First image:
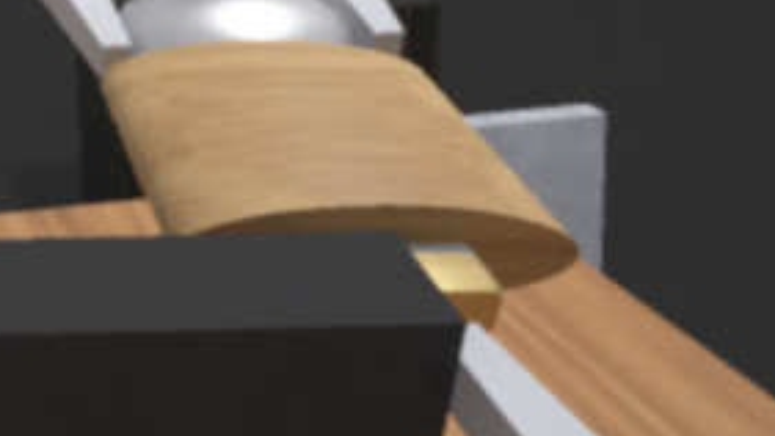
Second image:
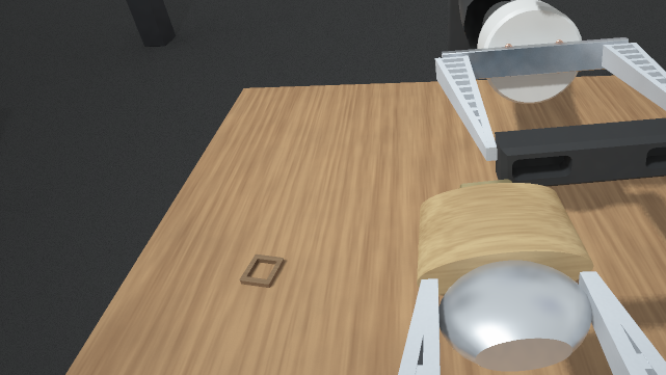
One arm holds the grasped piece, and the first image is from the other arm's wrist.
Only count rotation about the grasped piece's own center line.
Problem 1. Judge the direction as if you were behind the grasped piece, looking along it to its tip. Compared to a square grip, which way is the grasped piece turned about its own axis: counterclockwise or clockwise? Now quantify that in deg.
4° counterclockwise
